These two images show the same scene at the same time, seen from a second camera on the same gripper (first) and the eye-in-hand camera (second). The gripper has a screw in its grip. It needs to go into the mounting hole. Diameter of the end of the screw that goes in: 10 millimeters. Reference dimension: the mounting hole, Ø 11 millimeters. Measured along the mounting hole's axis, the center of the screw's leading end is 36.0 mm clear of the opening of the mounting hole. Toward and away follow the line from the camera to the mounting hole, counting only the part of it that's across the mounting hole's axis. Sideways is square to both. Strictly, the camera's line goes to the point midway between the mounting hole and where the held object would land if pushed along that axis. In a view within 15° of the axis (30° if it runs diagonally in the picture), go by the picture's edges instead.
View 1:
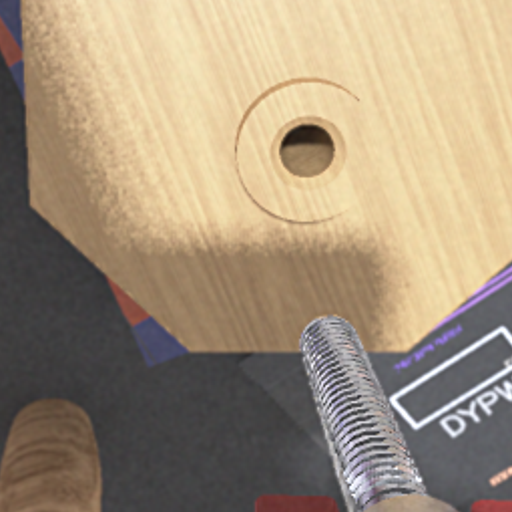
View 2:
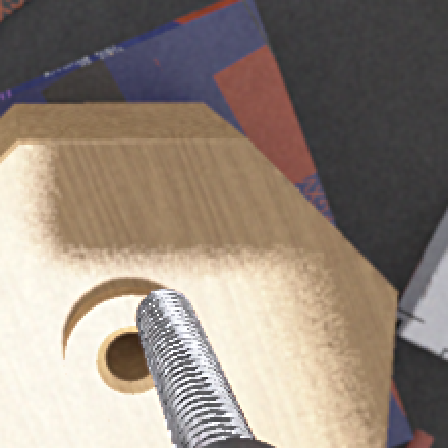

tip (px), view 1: (328, 340)
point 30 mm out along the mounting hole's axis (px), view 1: (329, 196)
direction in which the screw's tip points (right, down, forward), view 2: [0.01, -0.20, 0.98]
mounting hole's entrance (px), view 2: (132, 360)
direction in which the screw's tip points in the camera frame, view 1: [-0.01, -0.28, 0.96]
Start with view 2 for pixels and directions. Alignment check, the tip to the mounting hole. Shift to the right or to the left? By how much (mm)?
left, 8.2 mm
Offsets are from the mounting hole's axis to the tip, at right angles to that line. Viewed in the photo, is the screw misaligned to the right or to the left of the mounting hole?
Right
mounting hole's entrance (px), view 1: (308, 153)
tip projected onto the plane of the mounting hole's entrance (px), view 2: (136, 251)
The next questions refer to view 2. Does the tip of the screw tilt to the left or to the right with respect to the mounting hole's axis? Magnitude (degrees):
right, 0.9°
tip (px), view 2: (164, 315)
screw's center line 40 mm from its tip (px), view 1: (376, 471)
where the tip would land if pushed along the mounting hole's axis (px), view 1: (303, 266)
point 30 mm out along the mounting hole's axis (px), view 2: (154, 429)
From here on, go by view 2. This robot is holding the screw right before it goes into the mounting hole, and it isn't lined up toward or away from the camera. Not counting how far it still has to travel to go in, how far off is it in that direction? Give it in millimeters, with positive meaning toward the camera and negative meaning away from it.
+21.8 mm
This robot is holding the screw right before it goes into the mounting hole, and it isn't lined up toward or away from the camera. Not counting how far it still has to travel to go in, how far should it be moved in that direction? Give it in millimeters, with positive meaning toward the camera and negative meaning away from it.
-21.8 mm
